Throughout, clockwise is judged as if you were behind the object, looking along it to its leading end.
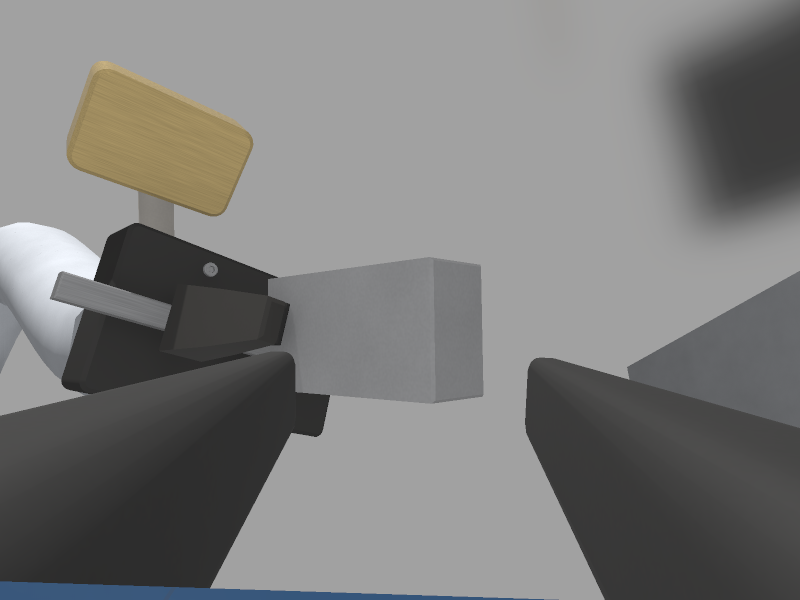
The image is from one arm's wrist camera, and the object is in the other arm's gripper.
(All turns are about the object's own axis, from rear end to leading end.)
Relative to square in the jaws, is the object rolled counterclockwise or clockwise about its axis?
Clockwise

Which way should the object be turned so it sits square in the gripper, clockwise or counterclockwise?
Counterclockwise
